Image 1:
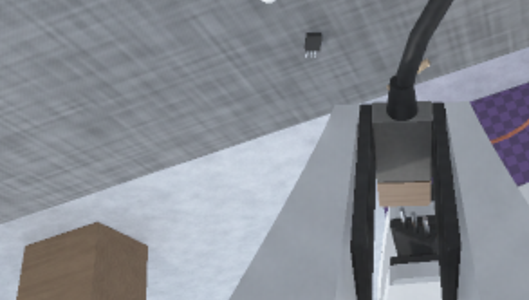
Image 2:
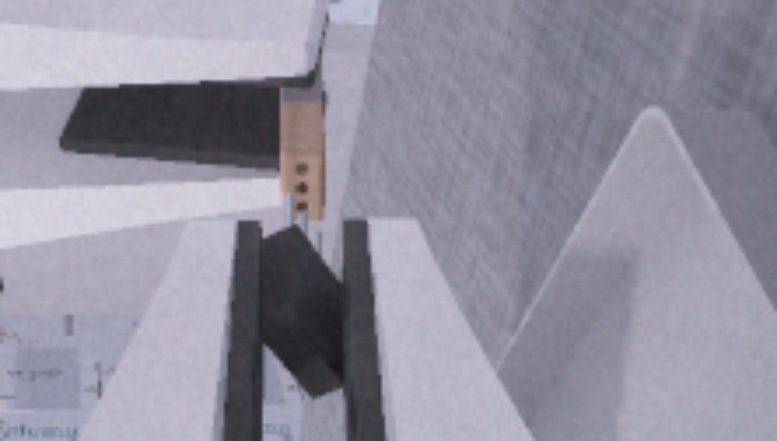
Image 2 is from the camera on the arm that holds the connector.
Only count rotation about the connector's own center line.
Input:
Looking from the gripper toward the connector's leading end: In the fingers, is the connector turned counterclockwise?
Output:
yes
